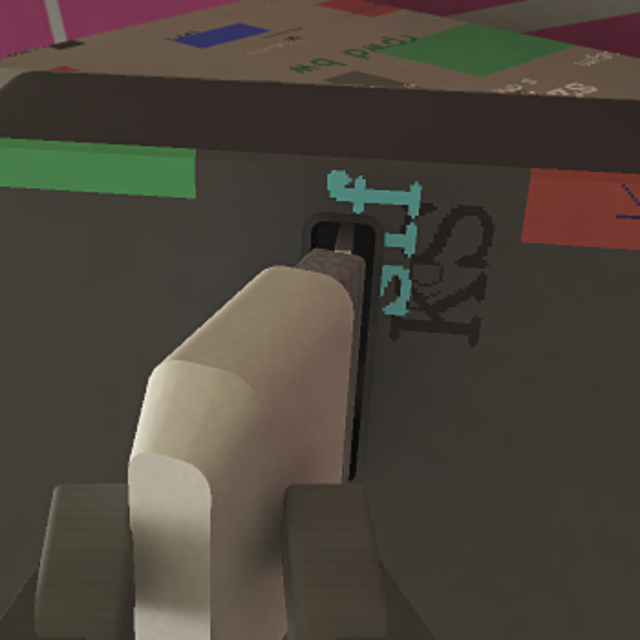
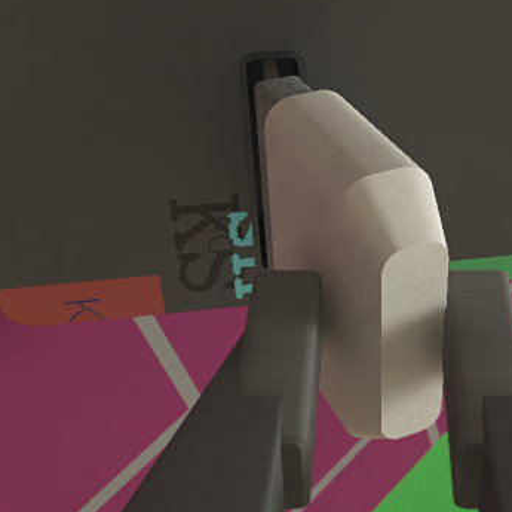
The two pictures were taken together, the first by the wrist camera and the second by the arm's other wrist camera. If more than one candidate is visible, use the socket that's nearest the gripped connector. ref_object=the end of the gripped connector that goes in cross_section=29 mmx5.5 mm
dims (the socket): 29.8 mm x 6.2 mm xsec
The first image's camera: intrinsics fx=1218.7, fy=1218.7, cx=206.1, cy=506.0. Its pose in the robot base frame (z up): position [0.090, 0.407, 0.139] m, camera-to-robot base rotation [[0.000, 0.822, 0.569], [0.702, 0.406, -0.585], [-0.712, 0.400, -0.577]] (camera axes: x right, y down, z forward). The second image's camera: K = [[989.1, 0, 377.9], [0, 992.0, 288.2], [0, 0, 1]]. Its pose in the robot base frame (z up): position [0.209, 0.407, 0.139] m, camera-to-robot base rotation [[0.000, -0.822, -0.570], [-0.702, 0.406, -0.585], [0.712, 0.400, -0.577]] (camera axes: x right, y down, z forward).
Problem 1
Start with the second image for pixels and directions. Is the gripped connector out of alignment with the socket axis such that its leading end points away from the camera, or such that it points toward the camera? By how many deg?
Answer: Toward, 2°
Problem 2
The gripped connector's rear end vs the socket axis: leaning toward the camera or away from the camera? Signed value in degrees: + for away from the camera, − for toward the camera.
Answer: 2
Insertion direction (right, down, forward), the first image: [0.17, -0.56, 0.81]
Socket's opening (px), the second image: x=278, y=170
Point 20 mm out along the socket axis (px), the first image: x=316, y=463
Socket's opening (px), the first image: x=334, y=360
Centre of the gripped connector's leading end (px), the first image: x=330, y=388
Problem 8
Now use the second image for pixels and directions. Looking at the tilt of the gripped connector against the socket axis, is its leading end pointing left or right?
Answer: Left
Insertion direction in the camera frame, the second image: [-0.17, -0.56, 0.81]
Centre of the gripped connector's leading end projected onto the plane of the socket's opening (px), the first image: x=334, y=362
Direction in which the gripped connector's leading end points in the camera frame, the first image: [0.44, -0.51, 0.74]
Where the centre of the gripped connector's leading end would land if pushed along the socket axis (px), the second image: x=278, y=168
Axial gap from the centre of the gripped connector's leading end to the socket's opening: 5.6 mm
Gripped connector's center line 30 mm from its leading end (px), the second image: x=392, y=321
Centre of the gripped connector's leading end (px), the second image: x=282, y=189
